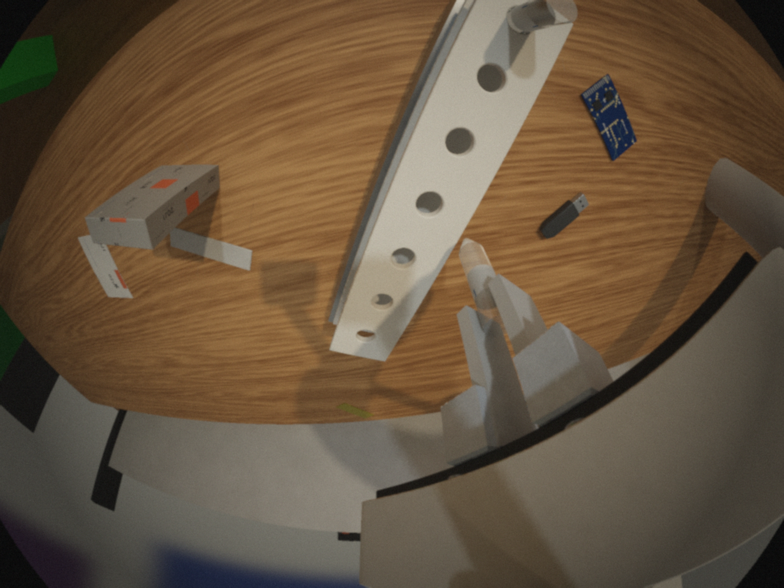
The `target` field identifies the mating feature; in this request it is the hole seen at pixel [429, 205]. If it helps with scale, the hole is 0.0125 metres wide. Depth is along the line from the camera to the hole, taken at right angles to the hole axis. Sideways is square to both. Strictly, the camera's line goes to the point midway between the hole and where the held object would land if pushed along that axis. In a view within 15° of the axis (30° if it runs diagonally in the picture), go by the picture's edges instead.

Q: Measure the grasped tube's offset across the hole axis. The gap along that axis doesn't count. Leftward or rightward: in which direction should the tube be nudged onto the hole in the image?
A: Leftward
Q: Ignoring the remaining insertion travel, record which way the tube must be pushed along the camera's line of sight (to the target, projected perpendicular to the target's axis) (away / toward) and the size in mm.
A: Toward, 25 mm
